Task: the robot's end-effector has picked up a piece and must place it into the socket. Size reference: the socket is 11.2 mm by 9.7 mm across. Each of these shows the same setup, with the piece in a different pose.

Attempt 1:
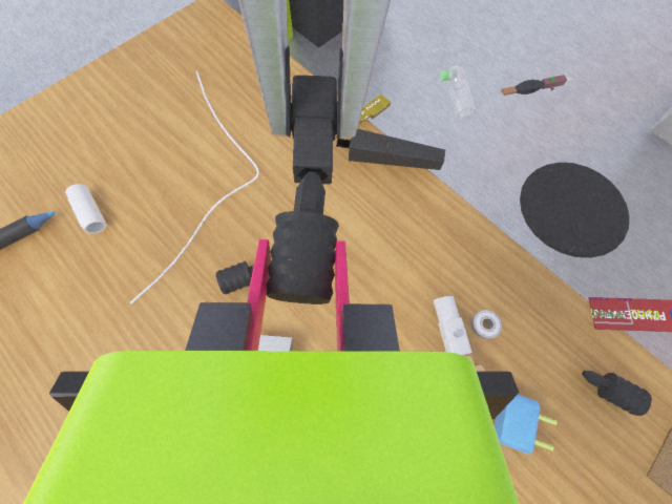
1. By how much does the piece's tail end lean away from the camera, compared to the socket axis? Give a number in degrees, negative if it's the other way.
0.4

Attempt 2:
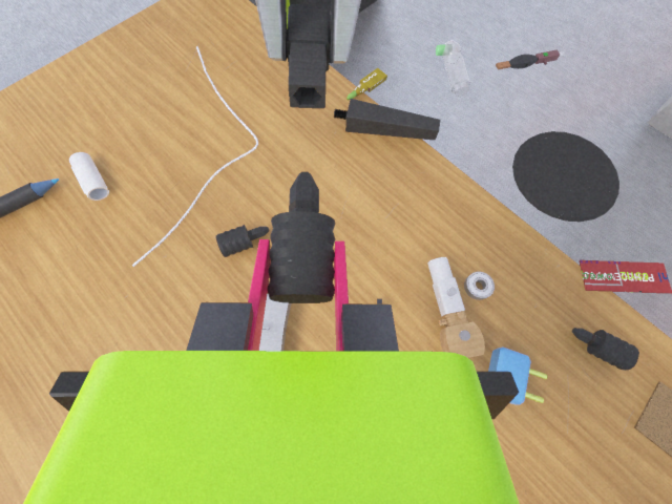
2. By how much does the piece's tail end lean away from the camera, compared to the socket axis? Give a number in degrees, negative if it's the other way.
0.0

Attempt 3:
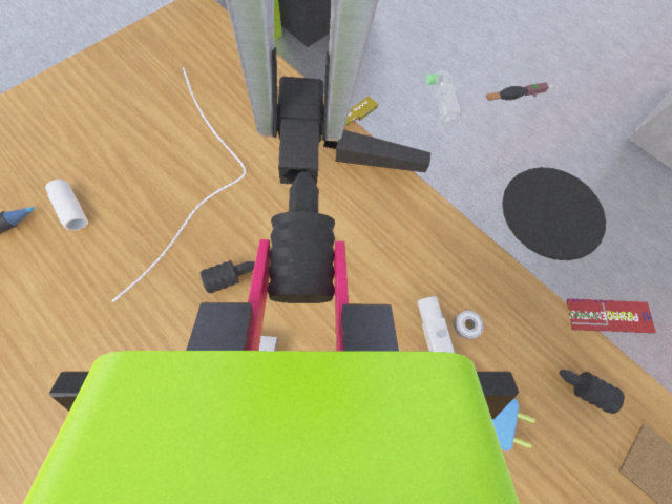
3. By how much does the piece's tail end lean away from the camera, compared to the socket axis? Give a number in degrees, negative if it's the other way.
0.0

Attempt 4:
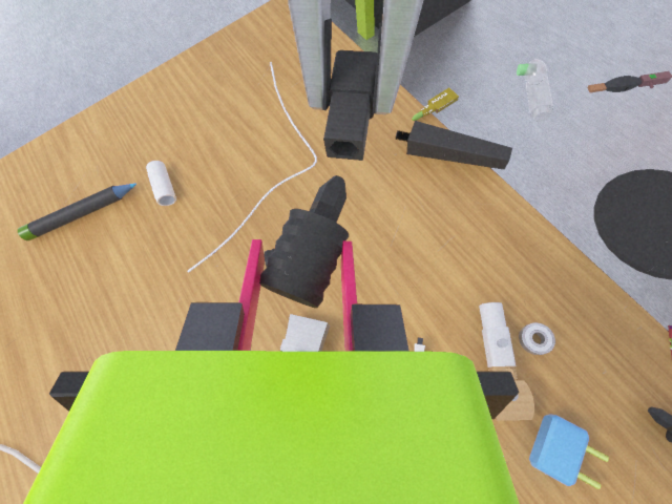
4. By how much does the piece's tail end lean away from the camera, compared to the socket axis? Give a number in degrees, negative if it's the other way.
1.7

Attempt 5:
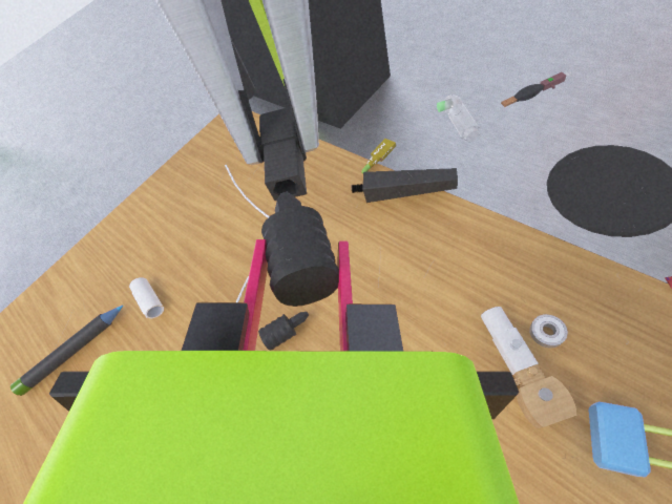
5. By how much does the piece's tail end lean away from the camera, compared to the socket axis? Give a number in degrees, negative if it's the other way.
-13.0

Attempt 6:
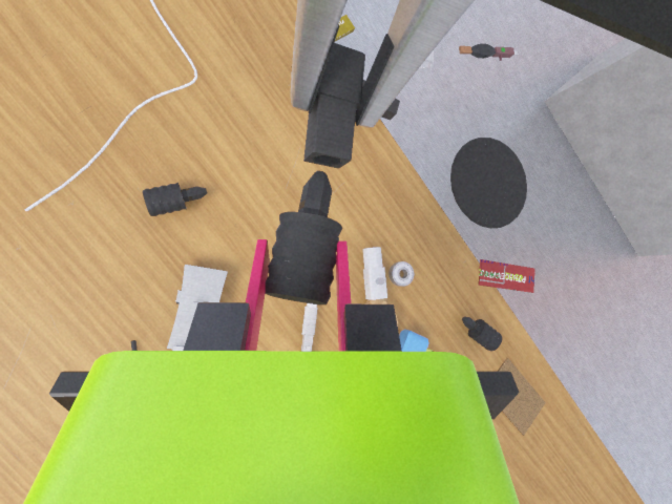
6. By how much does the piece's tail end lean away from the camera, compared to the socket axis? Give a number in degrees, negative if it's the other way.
-10.1

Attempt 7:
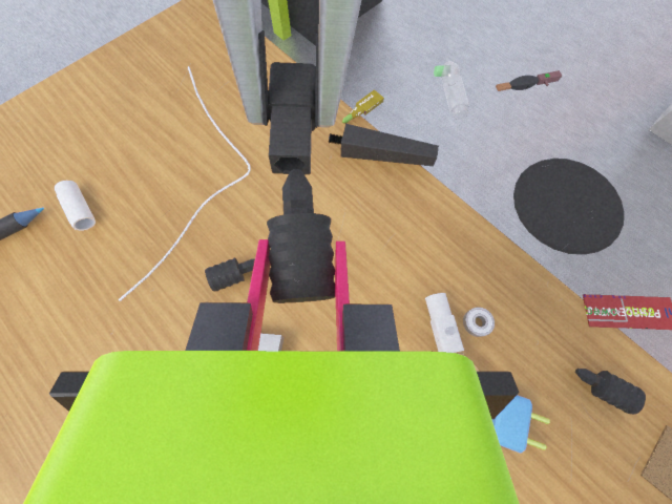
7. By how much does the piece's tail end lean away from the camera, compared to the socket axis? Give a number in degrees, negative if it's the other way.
4.3
